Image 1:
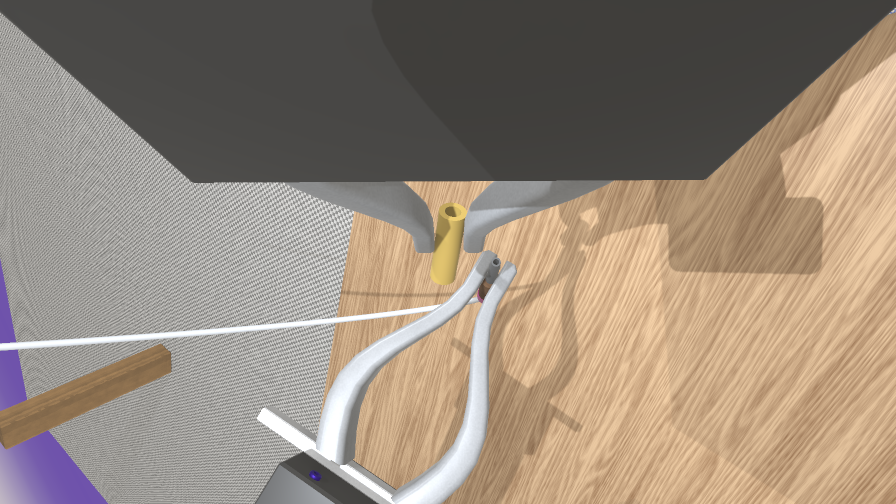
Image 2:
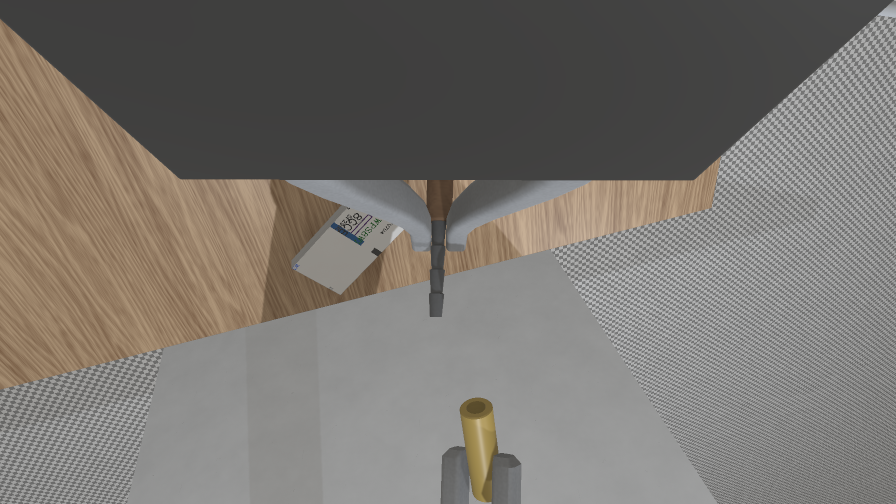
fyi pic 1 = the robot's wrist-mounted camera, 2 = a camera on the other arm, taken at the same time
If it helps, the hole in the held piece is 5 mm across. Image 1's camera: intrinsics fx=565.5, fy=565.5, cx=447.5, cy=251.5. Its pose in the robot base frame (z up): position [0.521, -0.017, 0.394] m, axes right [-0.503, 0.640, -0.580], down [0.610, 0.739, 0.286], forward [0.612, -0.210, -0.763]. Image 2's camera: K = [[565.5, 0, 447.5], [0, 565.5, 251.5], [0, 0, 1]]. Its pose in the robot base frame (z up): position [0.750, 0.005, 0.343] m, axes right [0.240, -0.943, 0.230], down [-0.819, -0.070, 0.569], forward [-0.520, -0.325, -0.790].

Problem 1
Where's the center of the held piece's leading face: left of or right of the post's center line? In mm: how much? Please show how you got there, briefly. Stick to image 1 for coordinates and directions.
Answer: Leading end at (442, 276), post at (496, 261)
Gap along the axis ≈ 23.1 mm
Pushed straight on, it lands at (443, 290)
Its miss has a component of 52.9 px left
Scale that way ≈ 2.64 px/mm
Offset = 52.9 / 2.64 = 20.0 mm
Final answer: Left, 20.0 mm
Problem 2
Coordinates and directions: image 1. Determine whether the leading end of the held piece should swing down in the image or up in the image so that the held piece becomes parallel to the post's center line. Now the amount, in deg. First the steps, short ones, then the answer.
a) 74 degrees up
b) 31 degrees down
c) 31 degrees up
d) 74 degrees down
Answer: Leading end at (442, 276)
20 mm back along its center line: (449, 232)
If it were straight, that would be at (441, 261)
The difference has a component of 31.8 px up in the image
At about 3.12 px/mm, that's 31.8 / 3.12 = 10.2 mm
Its back end leans asin(10.2 / 20) = 31° that way, so its leading end points down in the image
Final answer: c
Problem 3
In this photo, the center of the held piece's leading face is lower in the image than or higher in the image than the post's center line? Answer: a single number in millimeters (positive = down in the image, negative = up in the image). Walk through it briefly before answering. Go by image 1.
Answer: Leading end at (442, 276), post at (496, 261)
Gap along the axis ≈ 23.1 mm
Pushed straight on, it lands at (443, 290)
Its miss has a component of 28.5 px down in the image
Scale that way ≈ 2.58 px/mm
Offset = 28.5 / 2.58 = 11.0 mm
Final answer: 11.0
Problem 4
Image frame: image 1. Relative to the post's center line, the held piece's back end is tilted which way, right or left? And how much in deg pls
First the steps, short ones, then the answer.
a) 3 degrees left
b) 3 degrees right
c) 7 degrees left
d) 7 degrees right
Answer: Leading end at (442, 276)
20 mm back along its center line: (449, 232)
If it were straight, that would be at (441, 261)
The difference has a component of 7.8 px right
At about 3.25 px/mm, that's 7.8 / 3.25 = 2.4 mm
Its back end leans asin(2.4 / 20) = 7° that way, so its leading end points left
Final answer: d
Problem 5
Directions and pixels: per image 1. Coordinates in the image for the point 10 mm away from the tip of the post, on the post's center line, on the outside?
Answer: (498, 254)
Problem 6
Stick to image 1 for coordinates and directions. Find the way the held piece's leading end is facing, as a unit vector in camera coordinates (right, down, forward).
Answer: [-0.12, 0.72, 0.68]
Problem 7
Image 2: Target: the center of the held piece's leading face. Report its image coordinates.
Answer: (476, 407)
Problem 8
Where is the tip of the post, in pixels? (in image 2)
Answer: (435, 316)
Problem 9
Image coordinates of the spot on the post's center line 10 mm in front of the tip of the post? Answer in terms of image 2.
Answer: (434, 351)
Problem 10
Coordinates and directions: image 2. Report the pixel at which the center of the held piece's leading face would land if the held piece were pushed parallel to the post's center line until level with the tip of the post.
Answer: (478, 317)
